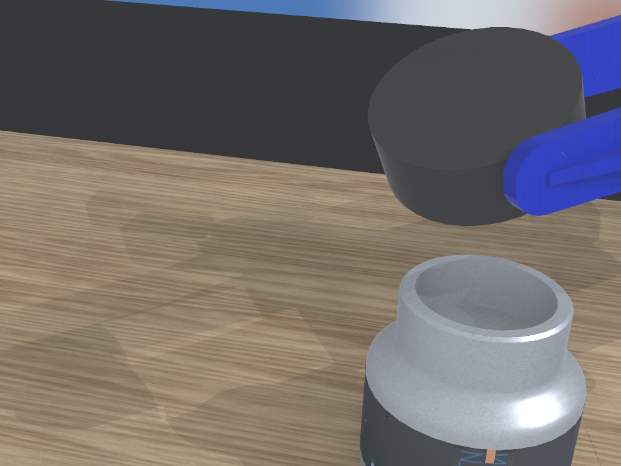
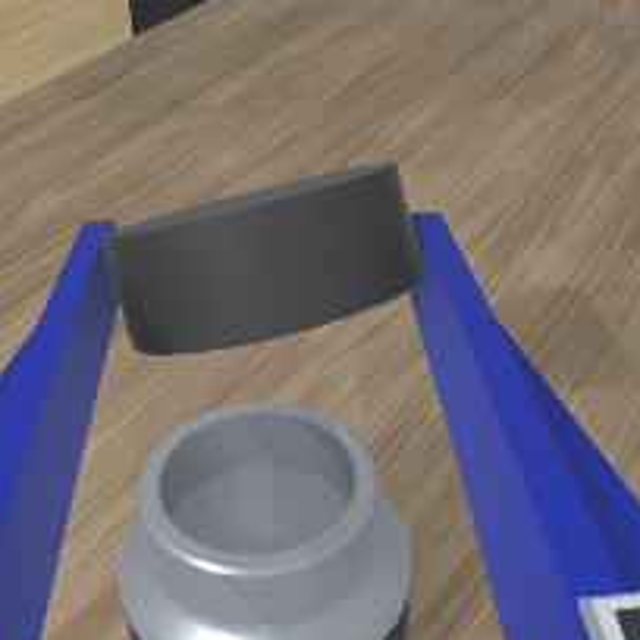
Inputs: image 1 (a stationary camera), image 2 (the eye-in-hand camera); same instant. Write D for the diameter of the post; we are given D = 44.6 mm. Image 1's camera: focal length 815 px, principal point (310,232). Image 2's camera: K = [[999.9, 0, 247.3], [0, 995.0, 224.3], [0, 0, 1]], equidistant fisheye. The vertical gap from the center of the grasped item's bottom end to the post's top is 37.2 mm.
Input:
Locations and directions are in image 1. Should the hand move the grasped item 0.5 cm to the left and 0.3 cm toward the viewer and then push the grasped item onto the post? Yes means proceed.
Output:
No. That move goes the wrong way. Tilt the grasped item's top 14° to the right and 26° away from the viewer, pivoting on its bottom. Shift the grasped item 0.5 cm to the right and 0.3 cm toward the viewer. Then push it straight on.
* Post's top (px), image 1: (485,292)
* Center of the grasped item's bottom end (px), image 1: (483,151)
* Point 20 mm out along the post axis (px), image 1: (495,222)
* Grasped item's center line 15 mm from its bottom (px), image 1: (473,105)
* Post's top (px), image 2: (256,478)
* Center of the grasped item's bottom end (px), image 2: (277,309)
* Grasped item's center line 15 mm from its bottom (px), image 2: (254,220)
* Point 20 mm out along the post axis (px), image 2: (249,399)
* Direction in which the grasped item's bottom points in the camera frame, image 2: [0.25, 0.97, 0.07]
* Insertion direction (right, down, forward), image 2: [0.07, 0.85, 0.53]
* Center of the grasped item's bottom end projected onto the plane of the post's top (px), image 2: (286,467)
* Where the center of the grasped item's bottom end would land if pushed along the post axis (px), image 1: (465,284)
